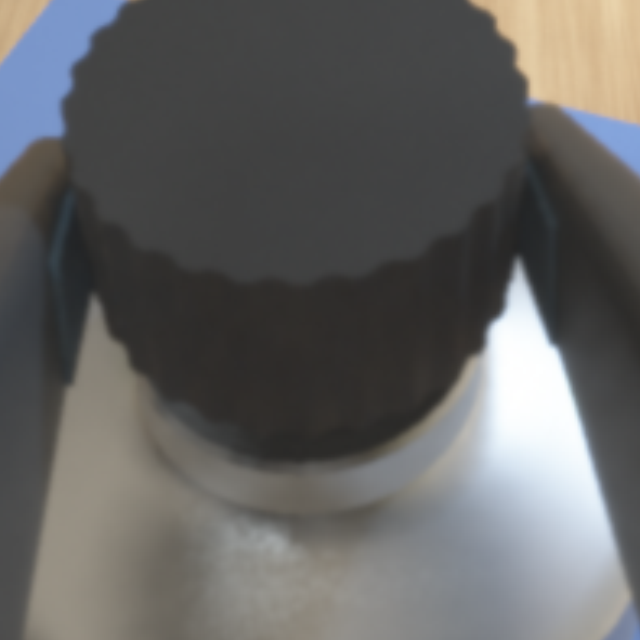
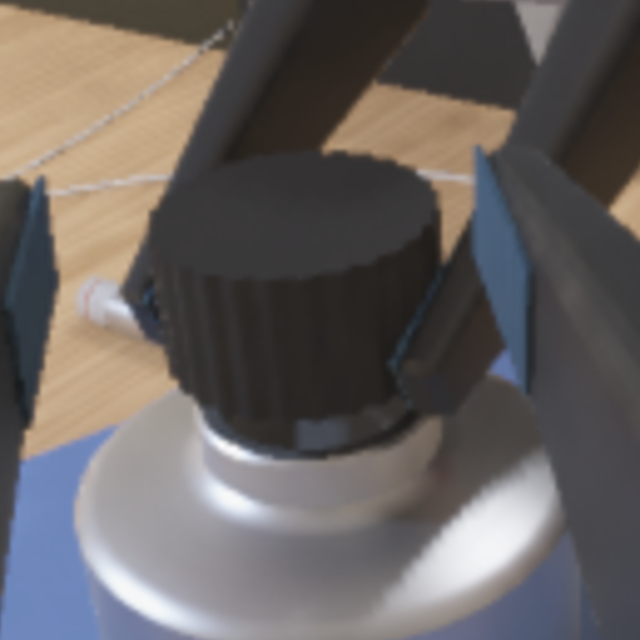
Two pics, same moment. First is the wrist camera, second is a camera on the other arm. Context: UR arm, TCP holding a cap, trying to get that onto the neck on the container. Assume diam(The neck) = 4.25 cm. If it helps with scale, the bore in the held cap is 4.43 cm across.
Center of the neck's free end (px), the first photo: (306, 306)
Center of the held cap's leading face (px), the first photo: (305, 247)
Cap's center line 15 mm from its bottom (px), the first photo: (300, 159)
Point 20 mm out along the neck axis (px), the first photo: (299, 196)
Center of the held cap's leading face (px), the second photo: (306, 343)
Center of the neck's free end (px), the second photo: (316, 391)
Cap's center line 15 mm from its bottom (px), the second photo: (298, 265)
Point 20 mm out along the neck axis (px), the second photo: (305, 290)
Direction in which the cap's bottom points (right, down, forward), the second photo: [0.09, 0.95, 0.31]
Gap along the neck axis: 10.1 mm
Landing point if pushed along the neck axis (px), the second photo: (312, 393)
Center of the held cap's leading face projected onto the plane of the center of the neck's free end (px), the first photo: (308, 300)

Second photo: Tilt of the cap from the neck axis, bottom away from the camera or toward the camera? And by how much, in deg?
0 degrees

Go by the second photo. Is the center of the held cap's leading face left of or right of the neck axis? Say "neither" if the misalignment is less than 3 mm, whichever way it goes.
neither

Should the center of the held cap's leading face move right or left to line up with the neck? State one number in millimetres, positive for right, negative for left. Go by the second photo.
0.7
